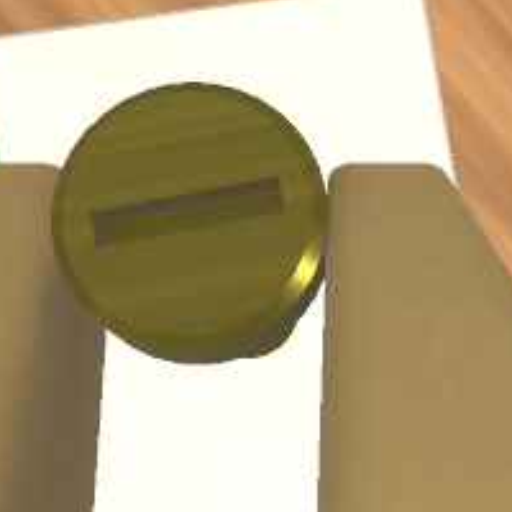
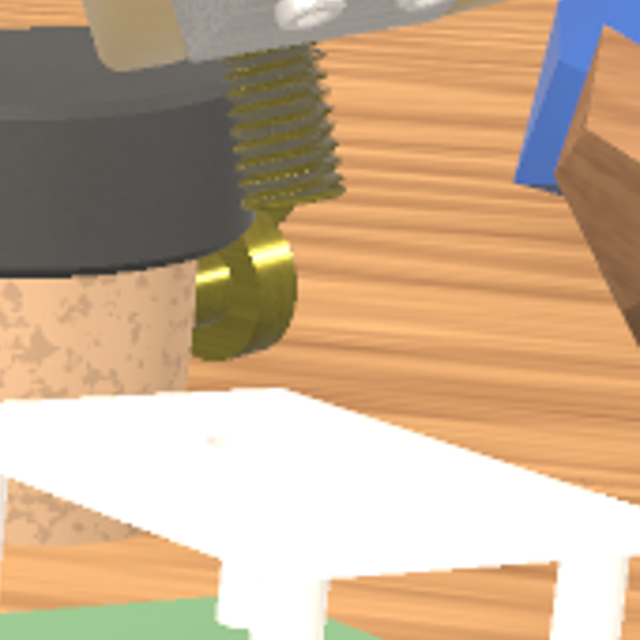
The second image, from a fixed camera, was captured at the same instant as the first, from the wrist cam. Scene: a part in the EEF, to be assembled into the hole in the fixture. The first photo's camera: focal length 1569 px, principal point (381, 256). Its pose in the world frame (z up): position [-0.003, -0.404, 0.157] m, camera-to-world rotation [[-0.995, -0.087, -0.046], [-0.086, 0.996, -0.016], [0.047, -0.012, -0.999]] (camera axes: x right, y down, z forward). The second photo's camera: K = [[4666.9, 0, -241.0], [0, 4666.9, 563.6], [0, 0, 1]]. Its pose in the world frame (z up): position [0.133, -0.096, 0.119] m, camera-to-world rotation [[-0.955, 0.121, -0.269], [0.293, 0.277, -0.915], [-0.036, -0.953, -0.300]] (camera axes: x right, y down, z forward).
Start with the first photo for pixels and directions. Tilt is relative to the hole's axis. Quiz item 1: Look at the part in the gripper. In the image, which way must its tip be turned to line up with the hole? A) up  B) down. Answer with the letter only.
A

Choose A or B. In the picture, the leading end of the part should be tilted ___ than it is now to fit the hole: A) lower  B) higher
B

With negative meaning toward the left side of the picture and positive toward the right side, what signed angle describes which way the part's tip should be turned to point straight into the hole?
-11.4°

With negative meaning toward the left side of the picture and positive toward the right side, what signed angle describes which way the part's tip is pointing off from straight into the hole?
+11.4°

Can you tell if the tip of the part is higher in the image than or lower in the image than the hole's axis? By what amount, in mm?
lower, 8.5 mm

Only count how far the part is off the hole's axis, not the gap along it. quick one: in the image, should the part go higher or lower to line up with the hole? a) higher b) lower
a
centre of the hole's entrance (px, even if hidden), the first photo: (272, 210)
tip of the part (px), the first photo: (248, 307)
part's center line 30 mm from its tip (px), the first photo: (190, 216)
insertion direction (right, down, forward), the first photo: [-0.18, 0.03, 0.98]
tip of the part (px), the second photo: (294, 201)
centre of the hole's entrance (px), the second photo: (259, 445)
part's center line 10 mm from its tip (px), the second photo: (273, 65)
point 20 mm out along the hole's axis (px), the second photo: (287, 183)
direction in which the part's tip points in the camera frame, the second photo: [0.17, 0.97, 0.15]
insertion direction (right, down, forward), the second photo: [-0.08, 0.97, 0.23]
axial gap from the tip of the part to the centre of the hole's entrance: 20.1 mm
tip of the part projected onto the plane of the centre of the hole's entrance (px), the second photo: (265, 471)
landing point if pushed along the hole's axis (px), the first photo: (226, 308)
